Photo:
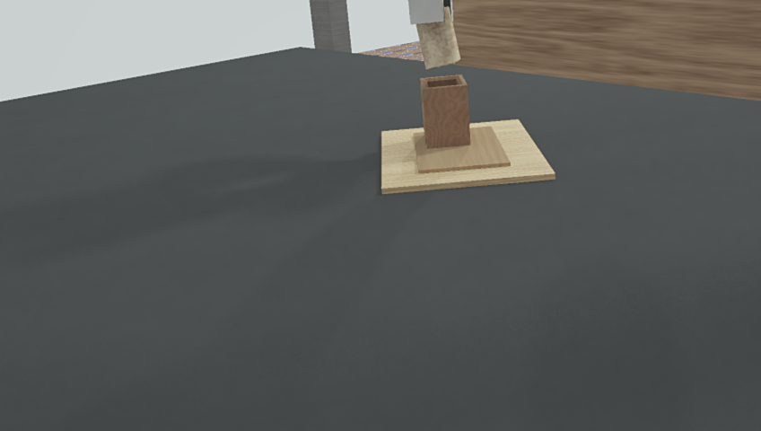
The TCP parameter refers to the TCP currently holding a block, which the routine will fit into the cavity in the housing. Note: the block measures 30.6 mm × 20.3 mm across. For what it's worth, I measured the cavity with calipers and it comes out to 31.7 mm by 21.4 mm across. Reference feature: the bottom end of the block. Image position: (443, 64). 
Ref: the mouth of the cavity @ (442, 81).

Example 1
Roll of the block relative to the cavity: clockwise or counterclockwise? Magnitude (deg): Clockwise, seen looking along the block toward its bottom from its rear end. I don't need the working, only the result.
12 degrees clockwise

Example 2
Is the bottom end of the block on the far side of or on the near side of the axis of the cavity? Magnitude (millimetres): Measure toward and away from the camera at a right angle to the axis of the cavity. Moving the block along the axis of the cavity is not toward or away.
Unclear from this view: somewhere between 11.0 mm to the near side and 5.0 mm to the far side. I'd look again from closer, or from another side.

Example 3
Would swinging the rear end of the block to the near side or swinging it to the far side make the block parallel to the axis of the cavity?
near side

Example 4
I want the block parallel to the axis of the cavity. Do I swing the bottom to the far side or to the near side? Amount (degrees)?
6 degrees to the far side

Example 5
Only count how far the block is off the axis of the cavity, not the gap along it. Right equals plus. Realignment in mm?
-1.4 mm

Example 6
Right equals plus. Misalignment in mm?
1.4 mm

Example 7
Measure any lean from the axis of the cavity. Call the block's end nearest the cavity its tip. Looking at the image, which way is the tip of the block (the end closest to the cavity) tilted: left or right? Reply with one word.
right

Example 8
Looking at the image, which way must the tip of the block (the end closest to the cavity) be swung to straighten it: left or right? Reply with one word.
left

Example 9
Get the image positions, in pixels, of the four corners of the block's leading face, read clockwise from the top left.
(427, 69), (434, 65), (459, 59), (454, 63)

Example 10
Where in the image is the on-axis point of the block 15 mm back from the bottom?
(439, 43)

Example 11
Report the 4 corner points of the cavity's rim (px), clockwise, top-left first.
(426, 78), (456, 76), (459, 84), (428, 87)

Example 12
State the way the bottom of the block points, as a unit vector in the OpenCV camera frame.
[0.24, 0.95, 0.20]

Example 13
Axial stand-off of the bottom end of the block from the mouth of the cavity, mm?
11.8 mm

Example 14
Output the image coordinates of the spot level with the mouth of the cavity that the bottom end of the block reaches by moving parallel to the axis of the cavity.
(444, 81)
